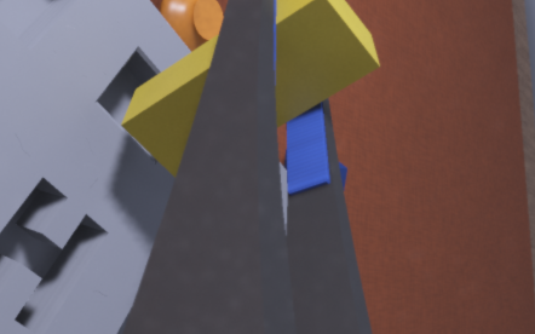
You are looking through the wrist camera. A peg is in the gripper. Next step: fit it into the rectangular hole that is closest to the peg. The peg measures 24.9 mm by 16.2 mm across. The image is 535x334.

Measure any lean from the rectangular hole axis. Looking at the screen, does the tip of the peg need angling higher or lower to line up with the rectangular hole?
Higher
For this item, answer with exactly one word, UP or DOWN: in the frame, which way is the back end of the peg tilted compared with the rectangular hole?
UP
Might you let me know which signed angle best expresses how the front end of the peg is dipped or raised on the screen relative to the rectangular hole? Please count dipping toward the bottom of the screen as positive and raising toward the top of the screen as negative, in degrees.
+32°
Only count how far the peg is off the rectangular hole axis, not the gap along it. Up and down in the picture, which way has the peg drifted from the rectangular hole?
Down
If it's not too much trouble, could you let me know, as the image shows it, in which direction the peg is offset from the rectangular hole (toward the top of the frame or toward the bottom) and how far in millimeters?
Toward the bottom of the frame, 8 mm
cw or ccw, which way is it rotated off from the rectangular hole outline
cw
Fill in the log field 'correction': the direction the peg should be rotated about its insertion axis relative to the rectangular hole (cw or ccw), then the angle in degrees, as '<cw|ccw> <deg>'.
ccw 6
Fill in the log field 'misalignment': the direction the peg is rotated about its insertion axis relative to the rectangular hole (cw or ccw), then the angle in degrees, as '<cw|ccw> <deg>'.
cw 6
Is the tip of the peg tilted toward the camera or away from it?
toward
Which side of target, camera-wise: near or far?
Near.
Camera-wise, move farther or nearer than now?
Farther
